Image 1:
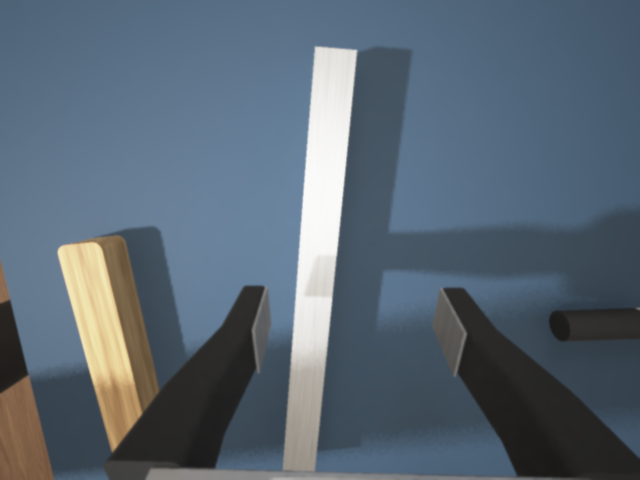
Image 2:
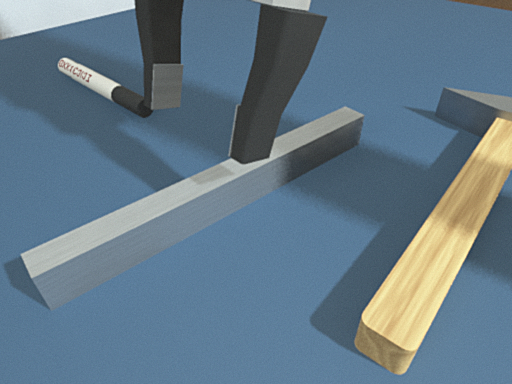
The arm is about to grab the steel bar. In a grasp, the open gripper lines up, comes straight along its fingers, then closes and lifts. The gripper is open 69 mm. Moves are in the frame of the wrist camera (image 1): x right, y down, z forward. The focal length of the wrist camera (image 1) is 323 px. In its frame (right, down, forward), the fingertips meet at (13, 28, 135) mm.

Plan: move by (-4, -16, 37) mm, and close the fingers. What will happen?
It's held firmly, and lifts cleanly.
